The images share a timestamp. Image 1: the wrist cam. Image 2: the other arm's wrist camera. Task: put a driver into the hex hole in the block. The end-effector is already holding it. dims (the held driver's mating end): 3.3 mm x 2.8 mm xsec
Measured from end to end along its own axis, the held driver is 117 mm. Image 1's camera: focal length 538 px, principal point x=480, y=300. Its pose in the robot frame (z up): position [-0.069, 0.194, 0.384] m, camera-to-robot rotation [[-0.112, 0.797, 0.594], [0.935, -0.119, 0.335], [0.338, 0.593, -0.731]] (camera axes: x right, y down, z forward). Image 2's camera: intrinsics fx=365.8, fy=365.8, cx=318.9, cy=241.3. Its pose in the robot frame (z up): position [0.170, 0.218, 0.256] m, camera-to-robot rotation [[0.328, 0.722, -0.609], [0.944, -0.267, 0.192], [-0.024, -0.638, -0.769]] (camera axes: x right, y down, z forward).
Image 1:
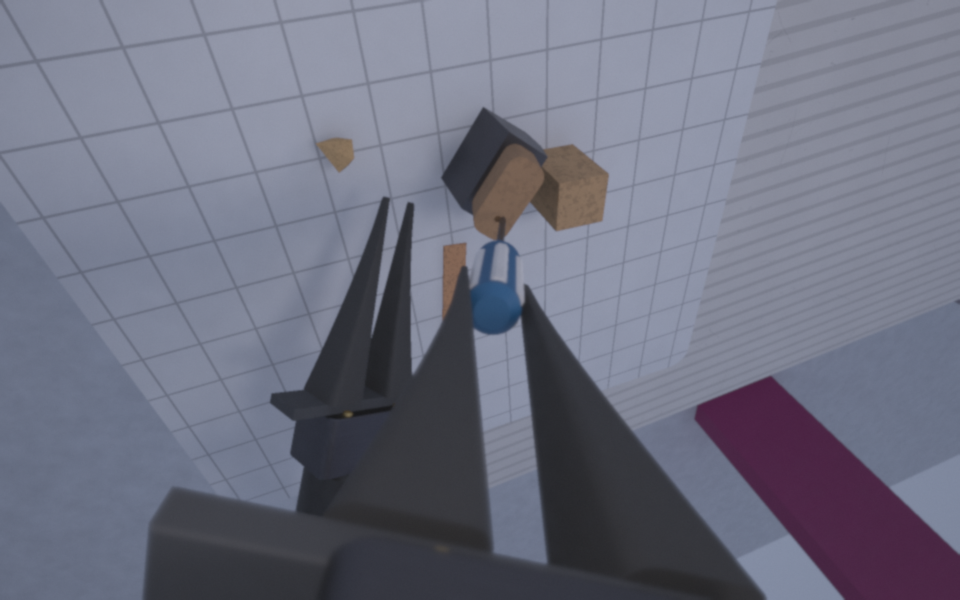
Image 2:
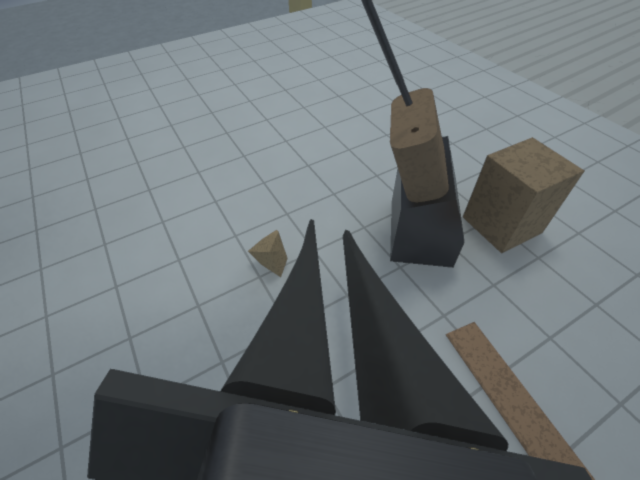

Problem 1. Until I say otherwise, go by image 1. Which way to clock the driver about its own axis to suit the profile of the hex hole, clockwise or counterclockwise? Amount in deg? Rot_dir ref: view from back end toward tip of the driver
Hard to tell from this view: probably between 23.0 degrees clockwise and 15.0 degrees counterclockwise. I'd look again from closer, or from another side.
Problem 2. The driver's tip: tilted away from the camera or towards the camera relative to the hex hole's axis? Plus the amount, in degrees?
6.8 degrees away
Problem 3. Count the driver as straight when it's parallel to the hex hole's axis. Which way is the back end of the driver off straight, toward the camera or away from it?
Toward the camera, by 6.8°.
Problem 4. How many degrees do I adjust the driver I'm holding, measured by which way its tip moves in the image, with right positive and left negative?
-4.1°
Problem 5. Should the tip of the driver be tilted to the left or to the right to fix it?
The tip should be tilted to the left.
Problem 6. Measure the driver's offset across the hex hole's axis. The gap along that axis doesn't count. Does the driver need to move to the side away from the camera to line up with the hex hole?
Yes
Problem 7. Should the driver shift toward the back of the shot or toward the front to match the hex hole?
Toward the back
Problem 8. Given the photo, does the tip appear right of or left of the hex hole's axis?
Right
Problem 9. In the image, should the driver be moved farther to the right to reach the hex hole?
No
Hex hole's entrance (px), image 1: x=497, y=219
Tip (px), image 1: x=502, y=219
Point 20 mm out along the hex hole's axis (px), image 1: x=500, y=233
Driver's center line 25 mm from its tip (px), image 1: x=501, y=232
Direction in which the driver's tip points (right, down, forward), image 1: [0.07, -0.36, 0.93]
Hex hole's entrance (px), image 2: x=414, y=129
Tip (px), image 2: x=409, y=104
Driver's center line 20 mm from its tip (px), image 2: x=390, y=58
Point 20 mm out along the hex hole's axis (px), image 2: x=403, y=85
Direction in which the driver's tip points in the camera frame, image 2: [0.50, 0.63, 0.59]
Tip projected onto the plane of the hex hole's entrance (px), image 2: x=414, y=124
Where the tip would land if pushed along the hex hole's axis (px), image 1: x=501, y=213
